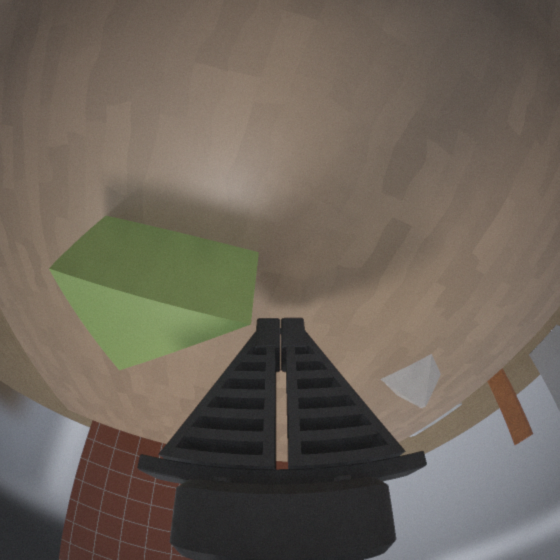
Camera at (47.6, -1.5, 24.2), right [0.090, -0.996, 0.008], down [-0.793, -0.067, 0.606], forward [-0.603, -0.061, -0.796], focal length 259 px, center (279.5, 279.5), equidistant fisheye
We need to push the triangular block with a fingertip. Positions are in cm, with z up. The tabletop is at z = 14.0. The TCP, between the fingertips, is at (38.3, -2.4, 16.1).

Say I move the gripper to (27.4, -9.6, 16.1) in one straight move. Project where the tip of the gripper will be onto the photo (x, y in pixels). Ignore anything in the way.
(353, 417)

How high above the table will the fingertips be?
2.1 cm

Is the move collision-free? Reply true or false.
true
